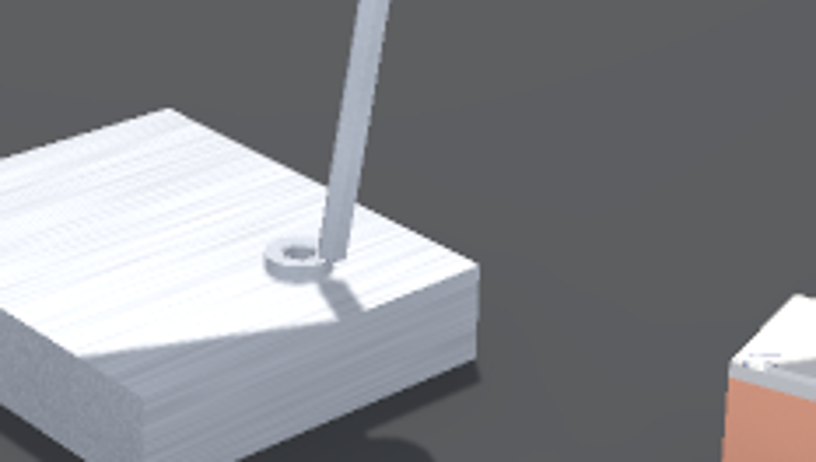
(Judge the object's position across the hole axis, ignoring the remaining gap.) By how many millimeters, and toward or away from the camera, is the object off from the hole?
4 mm toward the camera.
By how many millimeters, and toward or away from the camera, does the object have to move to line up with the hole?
4 mm away from the camera.
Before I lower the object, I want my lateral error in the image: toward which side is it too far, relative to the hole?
The right.
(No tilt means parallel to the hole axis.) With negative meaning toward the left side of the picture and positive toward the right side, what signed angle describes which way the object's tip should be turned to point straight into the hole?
+7°
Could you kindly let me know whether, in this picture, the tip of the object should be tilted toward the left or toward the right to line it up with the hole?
The tip should be tilted toward the right.
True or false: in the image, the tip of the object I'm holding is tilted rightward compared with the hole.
False
